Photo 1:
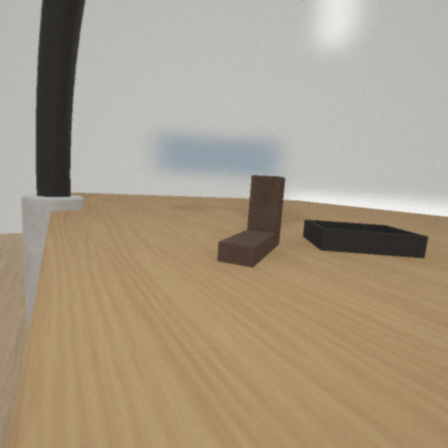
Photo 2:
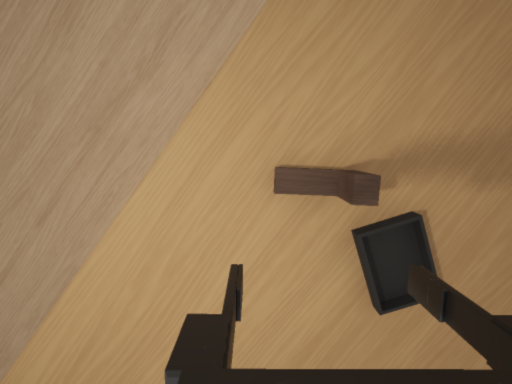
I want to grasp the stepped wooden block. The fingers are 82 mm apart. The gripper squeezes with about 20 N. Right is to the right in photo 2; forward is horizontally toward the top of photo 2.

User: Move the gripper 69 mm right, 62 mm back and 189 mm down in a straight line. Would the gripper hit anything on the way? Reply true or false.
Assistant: false
